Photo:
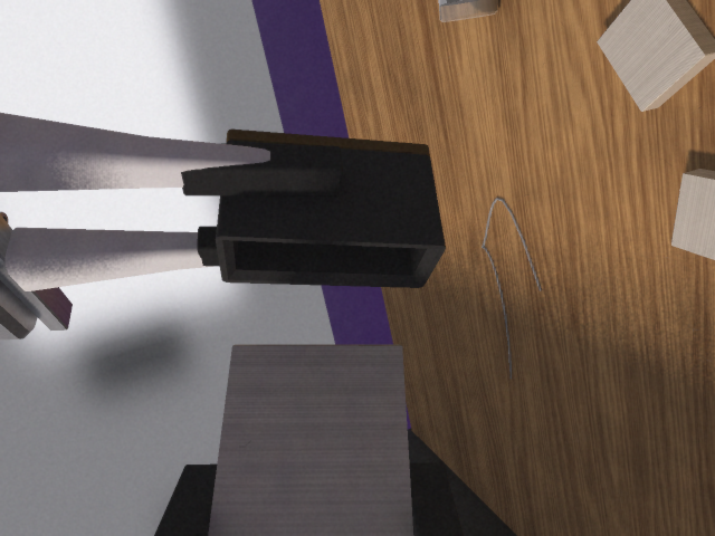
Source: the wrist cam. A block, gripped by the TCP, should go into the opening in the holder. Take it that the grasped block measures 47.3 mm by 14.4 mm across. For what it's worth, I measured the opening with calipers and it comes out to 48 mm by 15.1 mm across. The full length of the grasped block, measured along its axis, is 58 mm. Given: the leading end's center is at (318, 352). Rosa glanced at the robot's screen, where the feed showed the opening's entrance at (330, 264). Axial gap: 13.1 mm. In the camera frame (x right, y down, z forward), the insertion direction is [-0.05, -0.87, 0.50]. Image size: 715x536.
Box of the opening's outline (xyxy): [232, 245, 429, 281]
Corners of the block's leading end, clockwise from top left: (235, 344), (399, 344), (395, 360), (243, 360)
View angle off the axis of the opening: 60 degrees
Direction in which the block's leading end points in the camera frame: [-0.01, -0.86, 0.50]
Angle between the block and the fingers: 41 degrees
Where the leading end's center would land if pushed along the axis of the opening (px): (318, 311)
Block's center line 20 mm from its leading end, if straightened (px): (319, 423)
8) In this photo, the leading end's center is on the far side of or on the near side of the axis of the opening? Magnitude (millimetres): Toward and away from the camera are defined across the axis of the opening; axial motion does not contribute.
Far side, 28 mm
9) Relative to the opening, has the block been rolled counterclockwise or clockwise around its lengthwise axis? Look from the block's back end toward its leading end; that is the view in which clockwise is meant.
Counterclockwise
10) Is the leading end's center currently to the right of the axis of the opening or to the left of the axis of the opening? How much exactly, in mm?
Left, 4 mm
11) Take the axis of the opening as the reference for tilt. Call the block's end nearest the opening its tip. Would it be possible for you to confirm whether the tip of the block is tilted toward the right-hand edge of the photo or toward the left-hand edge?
It is tilted toward the right-hand edge.
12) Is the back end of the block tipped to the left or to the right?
left
